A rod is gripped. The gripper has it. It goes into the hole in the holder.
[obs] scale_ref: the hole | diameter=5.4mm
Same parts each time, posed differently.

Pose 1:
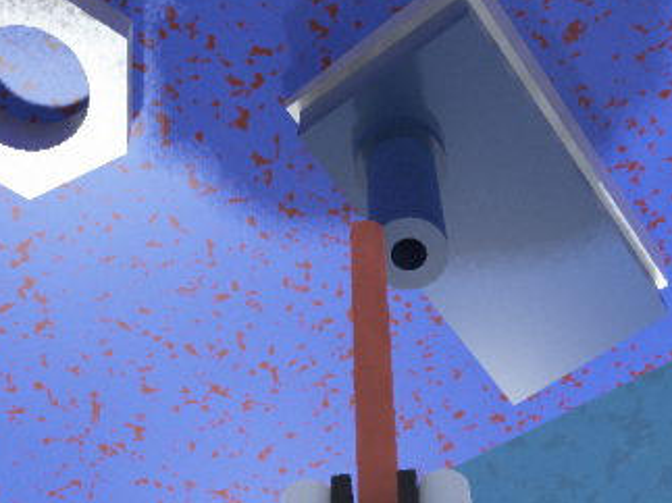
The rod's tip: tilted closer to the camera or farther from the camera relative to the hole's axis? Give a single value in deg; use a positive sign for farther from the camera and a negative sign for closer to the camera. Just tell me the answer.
-13

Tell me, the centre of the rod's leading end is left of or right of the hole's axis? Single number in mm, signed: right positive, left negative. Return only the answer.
-6

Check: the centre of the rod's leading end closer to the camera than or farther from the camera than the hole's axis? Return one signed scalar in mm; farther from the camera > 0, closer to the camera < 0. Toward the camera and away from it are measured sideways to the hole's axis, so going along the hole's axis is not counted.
-4

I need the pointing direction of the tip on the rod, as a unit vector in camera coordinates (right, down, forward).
[-0.06, -0.73, 0.68]

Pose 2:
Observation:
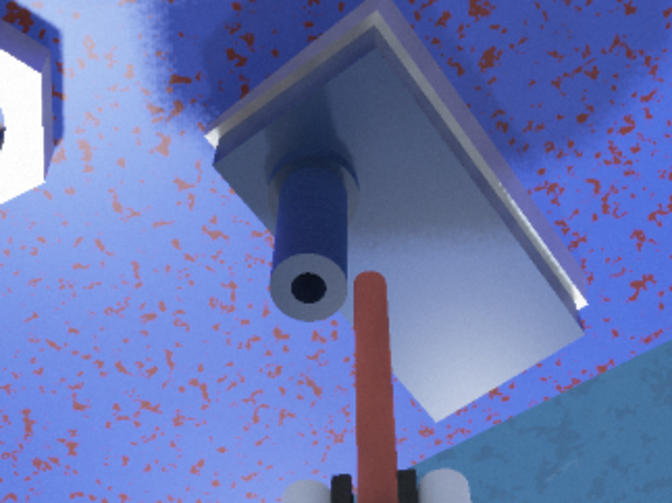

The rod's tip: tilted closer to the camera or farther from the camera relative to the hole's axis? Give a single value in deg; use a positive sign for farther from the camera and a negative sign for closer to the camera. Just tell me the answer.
-2

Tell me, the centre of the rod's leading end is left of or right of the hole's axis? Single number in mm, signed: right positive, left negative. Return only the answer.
9

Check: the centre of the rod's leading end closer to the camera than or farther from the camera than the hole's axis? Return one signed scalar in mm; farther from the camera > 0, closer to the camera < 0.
-2

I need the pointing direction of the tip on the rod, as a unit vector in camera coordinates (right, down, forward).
[-0.06, -0.60, 0.80]

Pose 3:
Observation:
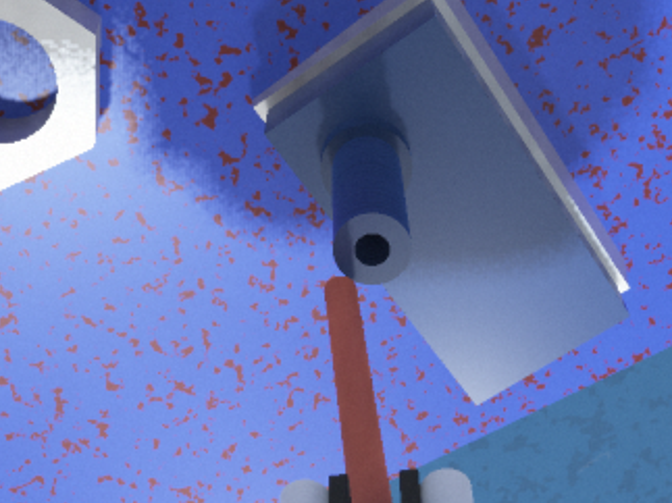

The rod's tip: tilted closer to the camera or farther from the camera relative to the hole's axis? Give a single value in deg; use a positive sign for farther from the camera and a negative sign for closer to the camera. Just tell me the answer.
-3

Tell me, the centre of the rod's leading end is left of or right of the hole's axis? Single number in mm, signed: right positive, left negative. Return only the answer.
-5

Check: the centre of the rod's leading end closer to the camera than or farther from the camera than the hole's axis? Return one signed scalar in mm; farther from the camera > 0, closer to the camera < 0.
5

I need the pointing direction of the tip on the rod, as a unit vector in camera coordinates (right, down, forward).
[-0.13, -0.59, 0.80]

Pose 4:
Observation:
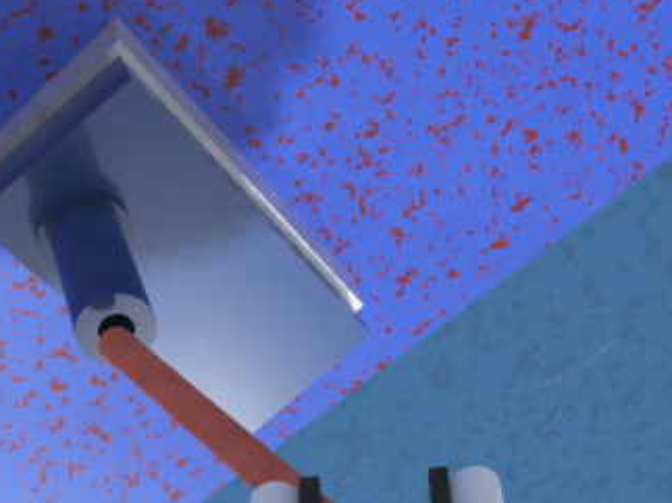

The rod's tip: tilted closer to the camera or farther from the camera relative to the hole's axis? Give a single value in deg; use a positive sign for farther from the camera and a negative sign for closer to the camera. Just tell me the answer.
-3

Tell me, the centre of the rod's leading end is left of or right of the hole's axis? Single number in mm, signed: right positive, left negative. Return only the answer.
-1

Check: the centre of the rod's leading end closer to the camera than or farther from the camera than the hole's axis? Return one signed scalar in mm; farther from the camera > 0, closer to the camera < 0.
-2

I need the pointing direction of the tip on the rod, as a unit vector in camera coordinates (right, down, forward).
[-0.64, -0.44, 0.63]

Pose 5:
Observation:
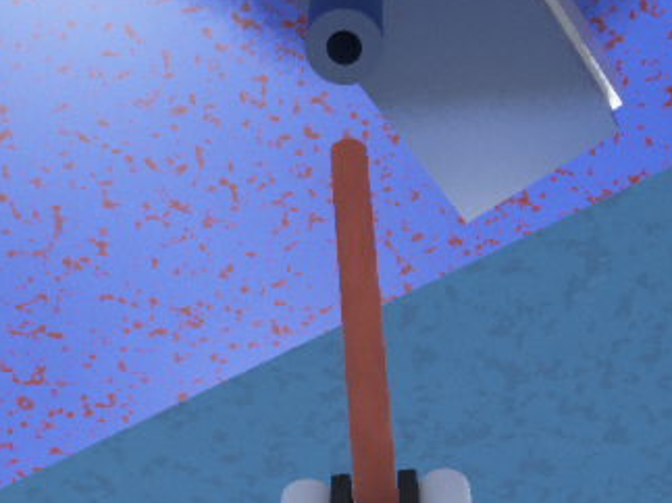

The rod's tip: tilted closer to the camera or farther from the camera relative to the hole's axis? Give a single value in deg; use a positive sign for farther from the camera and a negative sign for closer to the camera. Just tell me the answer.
-24

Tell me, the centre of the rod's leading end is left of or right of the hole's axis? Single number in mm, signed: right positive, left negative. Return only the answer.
1

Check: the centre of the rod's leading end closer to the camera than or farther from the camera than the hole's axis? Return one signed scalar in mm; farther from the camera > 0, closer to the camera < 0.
2

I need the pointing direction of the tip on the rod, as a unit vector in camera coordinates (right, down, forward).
[-0.09, -0.90, 0.43]

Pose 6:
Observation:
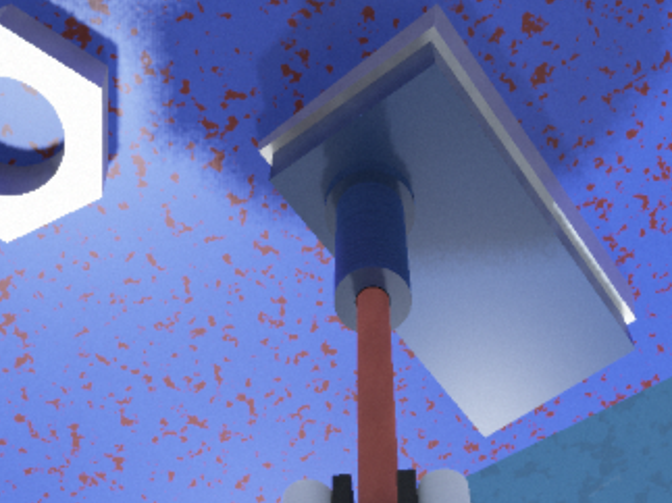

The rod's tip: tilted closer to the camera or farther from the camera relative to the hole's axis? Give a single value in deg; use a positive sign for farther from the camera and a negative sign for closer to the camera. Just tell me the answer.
0

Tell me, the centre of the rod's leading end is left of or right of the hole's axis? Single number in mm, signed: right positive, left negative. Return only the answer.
0

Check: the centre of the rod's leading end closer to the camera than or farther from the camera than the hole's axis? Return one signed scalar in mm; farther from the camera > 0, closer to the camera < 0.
0

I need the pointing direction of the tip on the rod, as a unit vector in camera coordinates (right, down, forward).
[-0.05, -0.56, 0.83]

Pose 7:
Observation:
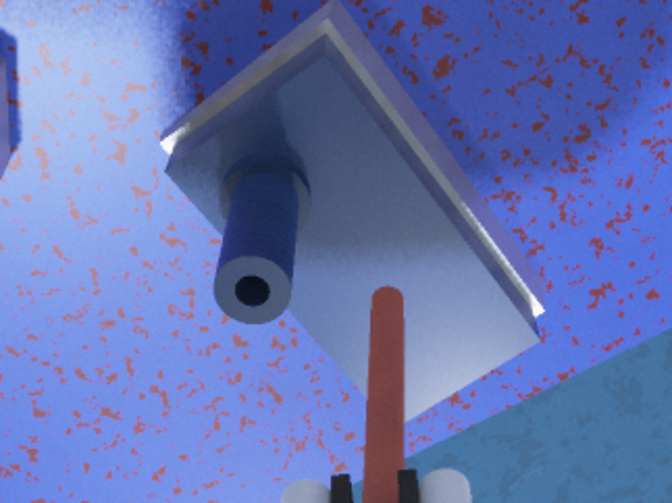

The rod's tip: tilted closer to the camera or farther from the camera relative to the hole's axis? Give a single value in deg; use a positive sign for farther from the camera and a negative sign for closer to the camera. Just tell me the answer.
0

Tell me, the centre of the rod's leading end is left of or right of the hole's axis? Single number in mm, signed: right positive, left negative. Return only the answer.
21

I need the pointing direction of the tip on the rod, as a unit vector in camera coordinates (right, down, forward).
[-0.01, -0.56, 0.83]

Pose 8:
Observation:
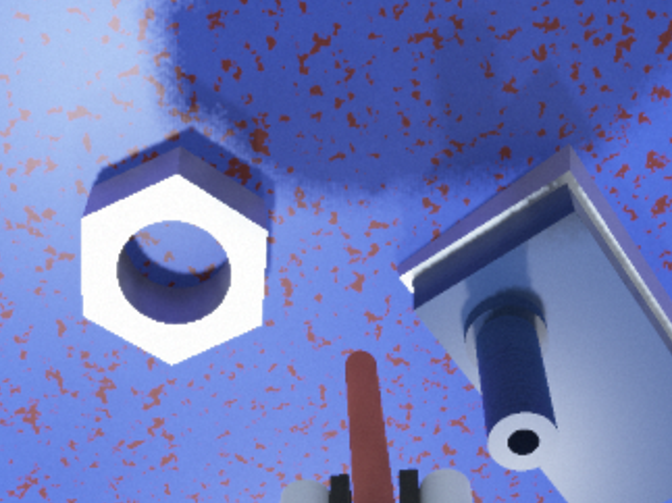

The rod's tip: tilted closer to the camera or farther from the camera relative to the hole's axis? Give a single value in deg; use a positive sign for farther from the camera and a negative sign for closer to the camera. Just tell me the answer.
11

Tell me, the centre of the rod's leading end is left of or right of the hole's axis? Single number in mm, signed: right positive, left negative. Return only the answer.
-25

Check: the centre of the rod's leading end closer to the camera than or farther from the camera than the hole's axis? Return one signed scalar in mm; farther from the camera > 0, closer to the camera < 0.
-18

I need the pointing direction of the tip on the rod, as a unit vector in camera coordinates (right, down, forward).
[-0.08, -0.38, 0.92]
